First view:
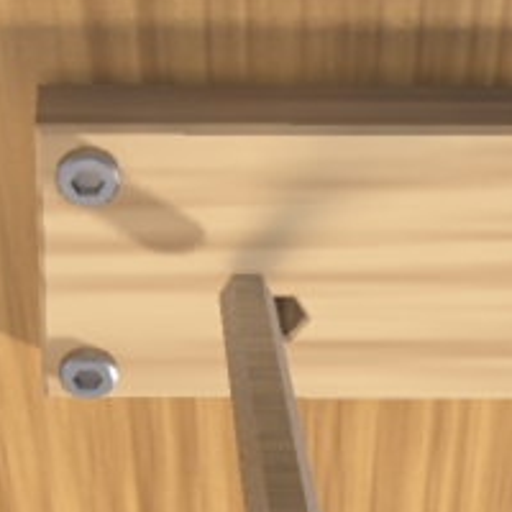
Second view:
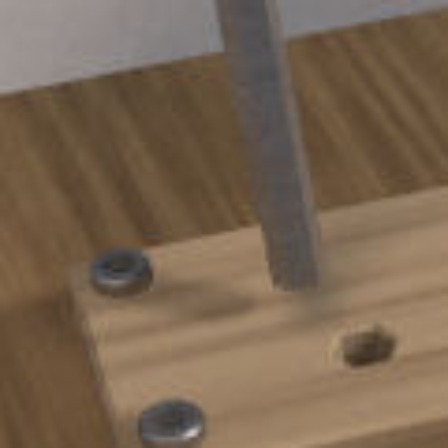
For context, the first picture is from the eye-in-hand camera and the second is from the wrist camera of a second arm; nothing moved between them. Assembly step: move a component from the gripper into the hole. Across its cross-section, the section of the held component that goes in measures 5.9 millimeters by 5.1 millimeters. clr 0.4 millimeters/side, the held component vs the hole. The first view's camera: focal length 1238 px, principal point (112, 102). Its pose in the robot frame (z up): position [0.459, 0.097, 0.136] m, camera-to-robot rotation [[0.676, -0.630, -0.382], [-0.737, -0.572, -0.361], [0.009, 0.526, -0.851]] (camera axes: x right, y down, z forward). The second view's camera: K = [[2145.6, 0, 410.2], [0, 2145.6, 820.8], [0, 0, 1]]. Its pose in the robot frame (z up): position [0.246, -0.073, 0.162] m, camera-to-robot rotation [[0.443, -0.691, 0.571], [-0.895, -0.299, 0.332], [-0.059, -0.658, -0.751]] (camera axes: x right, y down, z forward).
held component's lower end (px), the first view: (245, 294)
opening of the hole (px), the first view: (277, 318)
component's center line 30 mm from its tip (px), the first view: (272, 453)
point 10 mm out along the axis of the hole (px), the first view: (288, 382)
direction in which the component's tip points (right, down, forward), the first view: [0.03, -0.30, 0.95]
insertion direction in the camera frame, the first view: [-0.01, -0.53, 0.85]
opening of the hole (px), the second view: (364, 344)
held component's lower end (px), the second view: (301, 282)
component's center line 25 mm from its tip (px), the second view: (252, 34)
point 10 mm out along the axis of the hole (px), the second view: (356, 261)
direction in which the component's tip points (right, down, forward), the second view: [0.16, 0.80, 0.58]
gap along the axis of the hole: 4 mm
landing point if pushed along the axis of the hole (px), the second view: (305, 315)
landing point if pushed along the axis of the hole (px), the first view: (241, 270)
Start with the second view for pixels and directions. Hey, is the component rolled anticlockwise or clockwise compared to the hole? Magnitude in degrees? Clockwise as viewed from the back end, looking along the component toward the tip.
0 degrees
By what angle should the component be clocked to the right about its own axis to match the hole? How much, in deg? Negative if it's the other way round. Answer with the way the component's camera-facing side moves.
0
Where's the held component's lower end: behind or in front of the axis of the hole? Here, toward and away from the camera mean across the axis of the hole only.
behind
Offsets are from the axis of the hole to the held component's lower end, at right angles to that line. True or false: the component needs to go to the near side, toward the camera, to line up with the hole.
True
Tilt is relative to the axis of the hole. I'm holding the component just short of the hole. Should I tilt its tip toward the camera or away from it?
Away from the camera.
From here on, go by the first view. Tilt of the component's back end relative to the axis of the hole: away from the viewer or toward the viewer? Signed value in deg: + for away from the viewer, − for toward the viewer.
-14
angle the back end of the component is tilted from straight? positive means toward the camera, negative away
+14°
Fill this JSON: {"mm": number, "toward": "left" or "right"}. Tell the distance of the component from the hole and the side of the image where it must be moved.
{"mm": 3, "toward": "right"}
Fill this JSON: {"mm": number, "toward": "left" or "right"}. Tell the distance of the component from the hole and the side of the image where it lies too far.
{"mm": 3, "toward": "left"}
